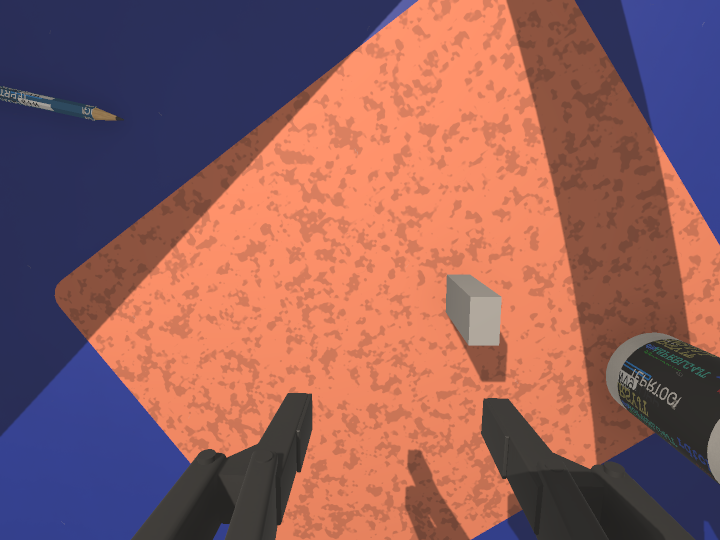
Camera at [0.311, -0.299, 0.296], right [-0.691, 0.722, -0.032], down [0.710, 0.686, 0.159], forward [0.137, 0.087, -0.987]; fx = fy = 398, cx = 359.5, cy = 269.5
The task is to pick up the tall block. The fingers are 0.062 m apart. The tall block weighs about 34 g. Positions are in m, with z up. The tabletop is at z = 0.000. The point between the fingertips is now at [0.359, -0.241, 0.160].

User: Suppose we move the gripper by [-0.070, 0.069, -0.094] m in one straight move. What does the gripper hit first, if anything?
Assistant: The tall block

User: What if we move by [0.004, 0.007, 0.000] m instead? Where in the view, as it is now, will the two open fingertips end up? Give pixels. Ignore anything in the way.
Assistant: [319, 431] and [487, 436]

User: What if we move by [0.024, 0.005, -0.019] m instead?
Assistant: [290, 432] and [436, 436]

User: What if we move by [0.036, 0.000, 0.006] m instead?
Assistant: [243, 485] and [412, 490]

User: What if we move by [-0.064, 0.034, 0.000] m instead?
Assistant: [505, 354] and [684, 358]

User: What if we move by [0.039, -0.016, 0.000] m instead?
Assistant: [212, 451] and [376, 456]

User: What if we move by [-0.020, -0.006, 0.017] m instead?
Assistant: [333, 384] and [529, 389]

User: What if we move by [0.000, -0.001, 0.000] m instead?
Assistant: [310, 409] and [480, 414]

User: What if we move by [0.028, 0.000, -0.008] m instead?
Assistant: [268, 447] and [425, 452]
